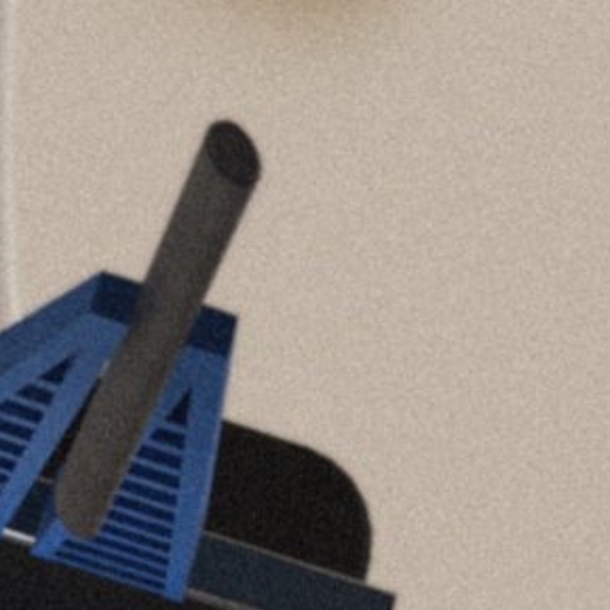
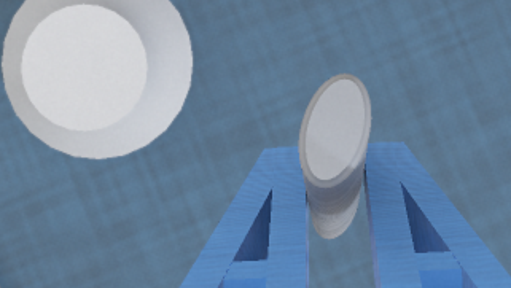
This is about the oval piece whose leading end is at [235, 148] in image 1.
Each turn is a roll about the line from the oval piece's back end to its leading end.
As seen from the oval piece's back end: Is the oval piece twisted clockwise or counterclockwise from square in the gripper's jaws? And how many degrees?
clockwise, 18 degrees
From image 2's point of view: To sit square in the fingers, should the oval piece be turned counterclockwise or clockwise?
counterclockwise
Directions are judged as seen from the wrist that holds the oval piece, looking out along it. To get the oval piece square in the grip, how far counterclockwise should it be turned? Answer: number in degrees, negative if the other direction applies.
18
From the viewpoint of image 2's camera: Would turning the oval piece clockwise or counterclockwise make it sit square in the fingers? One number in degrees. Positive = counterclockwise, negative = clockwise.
18
